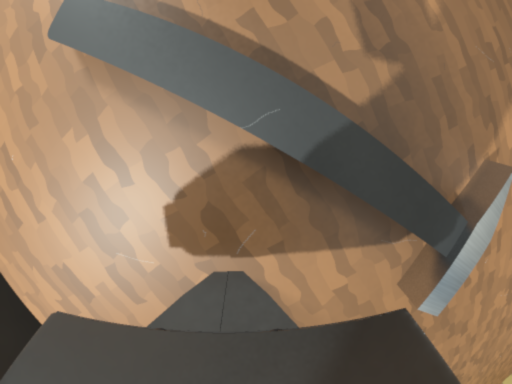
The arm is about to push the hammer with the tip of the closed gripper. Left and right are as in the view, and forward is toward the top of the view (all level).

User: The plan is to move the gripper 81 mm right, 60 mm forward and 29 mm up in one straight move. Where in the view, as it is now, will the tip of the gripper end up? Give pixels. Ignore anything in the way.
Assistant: [437, 166]

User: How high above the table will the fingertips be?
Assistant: 41 mm

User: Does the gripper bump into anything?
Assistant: No
